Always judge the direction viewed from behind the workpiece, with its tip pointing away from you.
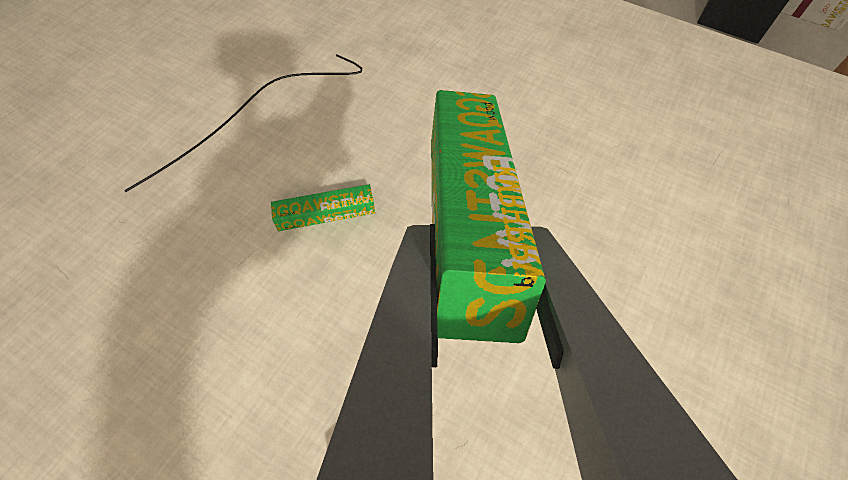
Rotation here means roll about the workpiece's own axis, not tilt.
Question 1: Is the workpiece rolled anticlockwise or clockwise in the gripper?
clockwise
